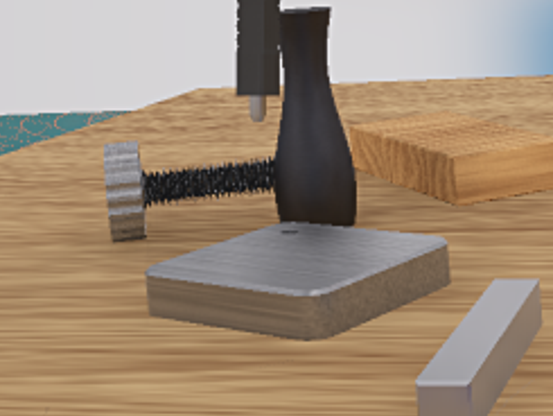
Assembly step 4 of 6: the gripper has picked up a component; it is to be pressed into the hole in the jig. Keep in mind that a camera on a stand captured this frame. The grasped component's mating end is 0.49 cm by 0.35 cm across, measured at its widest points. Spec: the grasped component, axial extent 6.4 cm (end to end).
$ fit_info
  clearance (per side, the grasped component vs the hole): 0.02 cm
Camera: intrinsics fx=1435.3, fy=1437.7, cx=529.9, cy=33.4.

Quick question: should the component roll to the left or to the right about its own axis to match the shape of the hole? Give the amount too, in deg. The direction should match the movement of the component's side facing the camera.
Unclear from this view: probably between 29.0° left and 26.0° right. A closer look or another angle would help.

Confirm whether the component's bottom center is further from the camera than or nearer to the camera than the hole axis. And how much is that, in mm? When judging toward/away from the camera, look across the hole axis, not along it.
Unclear from this view: probably between 5.0 mm further and 17.0 mm further. I'd look again from closer, or from another side.

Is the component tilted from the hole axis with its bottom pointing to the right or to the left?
left

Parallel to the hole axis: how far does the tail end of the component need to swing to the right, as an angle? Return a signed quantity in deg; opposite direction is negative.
-5.5
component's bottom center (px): [257, 121]
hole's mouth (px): [289, 232]
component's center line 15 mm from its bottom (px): [258, 63]
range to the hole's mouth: 37.8 cm
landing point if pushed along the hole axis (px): [267, 228]
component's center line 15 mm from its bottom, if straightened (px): [252, 64]
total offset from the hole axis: 9.0 mm
